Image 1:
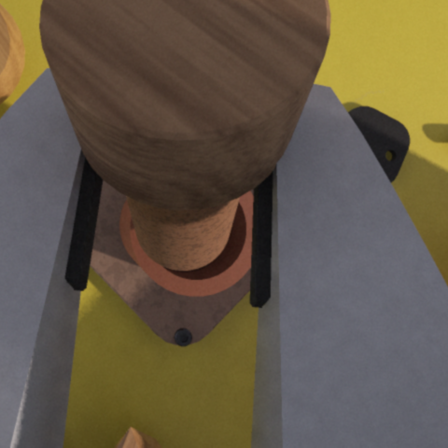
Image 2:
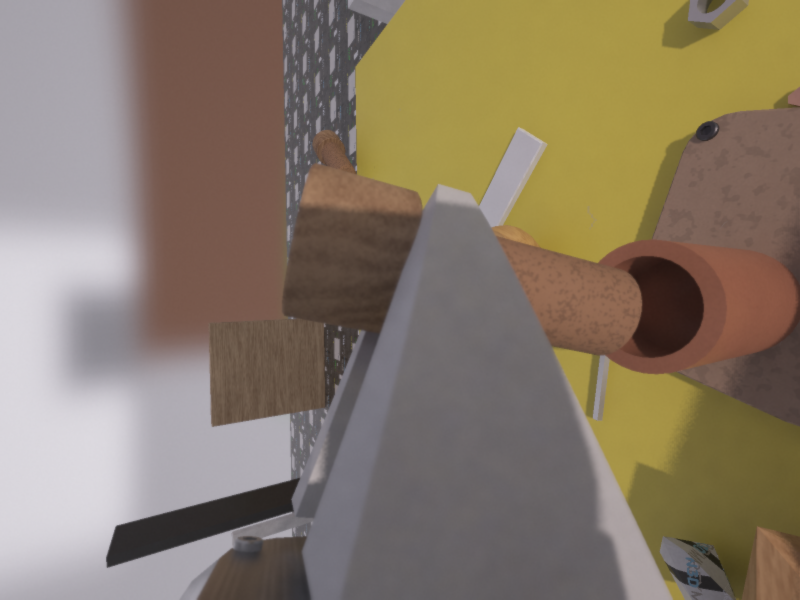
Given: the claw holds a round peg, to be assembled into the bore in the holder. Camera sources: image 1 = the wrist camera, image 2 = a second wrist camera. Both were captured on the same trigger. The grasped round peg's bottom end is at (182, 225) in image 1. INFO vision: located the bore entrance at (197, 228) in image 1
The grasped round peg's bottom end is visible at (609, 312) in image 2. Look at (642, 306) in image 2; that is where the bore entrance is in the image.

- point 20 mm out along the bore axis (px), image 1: (216, 231)
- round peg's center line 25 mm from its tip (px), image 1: (182, 184)
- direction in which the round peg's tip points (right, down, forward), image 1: [0.03, 0.40, 0.92]
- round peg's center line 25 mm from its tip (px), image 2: (516, 291)
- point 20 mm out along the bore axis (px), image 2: (591, 309)
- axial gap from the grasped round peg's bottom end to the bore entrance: 6 mm
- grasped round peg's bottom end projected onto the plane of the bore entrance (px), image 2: (624, 311)
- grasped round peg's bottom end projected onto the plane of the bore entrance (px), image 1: (178, 225)
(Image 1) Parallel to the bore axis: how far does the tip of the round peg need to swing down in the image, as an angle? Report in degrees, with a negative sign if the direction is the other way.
-19
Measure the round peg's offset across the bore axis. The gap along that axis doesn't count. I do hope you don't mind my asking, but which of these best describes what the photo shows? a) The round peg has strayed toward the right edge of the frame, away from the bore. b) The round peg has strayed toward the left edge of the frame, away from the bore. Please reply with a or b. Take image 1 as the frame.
b
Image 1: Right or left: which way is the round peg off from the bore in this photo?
It's off to the left.
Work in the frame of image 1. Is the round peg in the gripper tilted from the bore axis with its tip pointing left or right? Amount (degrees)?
9 degrees right
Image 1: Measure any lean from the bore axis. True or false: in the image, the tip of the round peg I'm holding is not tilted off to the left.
True
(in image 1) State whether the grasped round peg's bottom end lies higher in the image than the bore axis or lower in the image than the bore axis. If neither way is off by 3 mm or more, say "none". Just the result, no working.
none
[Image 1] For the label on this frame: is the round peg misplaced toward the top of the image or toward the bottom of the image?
Top
